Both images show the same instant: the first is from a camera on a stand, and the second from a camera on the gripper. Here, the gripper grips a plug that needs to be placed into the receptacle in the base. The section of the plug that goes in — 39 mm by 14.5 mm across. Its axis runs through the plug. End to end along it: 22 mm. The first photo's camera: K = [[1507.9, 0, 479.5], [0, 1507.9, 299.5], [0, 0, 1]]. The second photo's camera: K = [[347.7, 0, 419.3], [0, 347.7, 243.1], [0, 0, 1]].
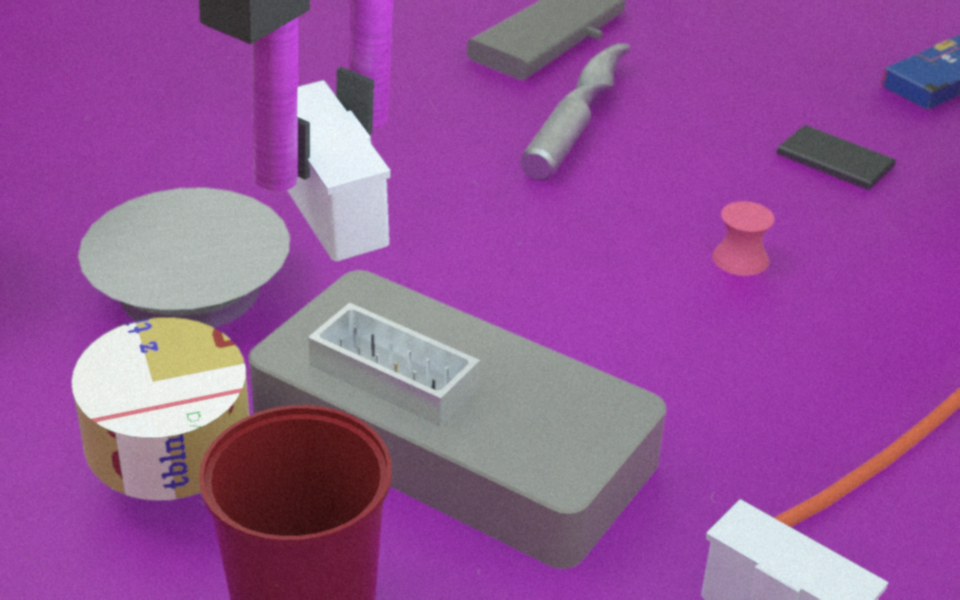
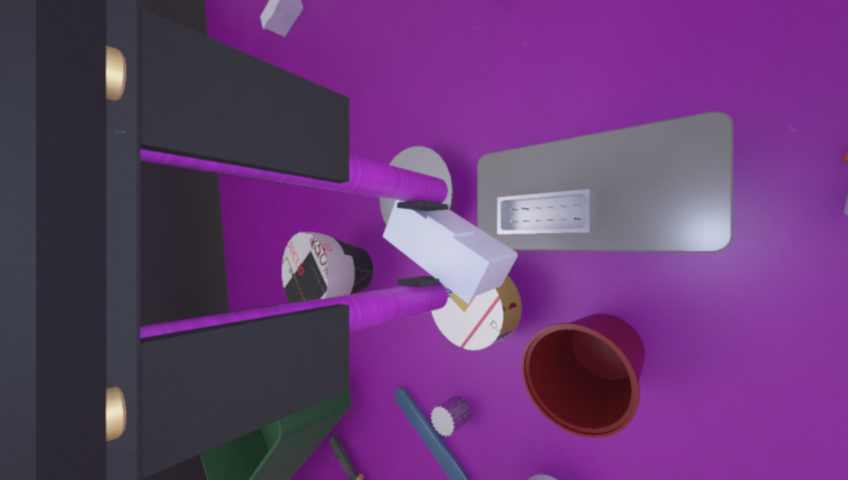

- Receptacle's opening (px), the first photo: (393, 348)
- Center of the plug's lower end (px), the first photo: (331, 208)
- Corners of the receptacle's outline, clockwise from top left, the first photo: (316, 336), (350, 307), (471, 361), (439, 392)
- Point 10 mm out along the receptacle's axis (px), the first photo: (393, 319)
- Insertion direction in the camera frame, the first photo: [-0.03, 0.79, 0.61]
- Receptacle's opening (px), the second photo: (539, 213)
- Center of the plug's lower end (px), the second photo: (466, 242)
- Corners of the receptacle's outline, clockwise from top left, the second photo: (500, 200), (585, 193), (585, 228), (500, 230)
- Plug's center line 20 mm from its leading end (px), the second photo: (434, 247)
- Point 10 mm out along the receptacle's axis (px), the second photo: (530, 212)
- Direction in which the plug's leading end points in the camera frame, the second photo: [0.63, -0.08, 0.77]
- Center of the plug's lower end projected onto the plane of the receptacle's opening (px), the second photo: (521, 240)
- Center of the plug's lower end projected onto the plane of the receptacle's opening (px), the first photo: (337, 361)
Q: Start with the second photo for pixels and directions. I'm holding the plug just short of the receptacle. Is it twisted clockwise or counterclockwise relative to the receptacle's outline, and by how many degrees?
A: Clockwise, 31.0 degrees.
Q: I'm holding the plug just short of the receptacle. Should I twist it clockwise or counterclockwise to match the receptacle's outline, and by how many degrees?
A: Counterclockwise, 31.0 degrees.
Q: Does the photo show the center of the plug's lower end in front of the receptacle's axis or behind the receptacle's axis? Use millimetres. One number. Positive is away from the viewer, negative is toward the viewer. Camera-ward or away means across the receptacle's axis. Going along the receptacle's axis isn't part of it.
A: 8.0
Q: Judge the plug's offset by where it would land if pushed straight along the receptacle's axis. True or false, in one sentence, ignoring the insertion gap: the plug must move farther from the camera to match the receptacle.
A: False, it must not move farther from the camera.
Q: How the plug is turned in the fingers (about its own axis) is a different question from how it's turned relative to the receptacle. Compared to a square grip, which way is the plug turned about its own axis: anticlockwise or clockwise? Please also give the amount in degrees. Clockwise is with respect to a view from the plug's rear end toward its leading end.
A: Clockwise, 31.0°
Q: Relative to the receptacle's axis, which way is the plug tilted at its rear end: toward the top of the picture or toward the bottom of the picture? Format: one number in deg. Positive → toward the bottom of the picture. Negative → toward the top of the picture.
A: 3.7
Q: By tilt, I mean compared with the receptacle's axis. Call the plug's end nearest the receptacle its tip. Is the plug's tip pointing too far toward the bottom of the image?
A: No
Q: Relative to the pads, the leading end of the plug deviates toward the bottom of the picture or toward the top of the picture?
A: Up
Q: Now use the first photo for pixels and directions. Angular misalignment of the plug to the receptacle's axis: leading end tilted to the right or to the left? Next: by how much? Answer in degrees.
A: Right, 1.7°
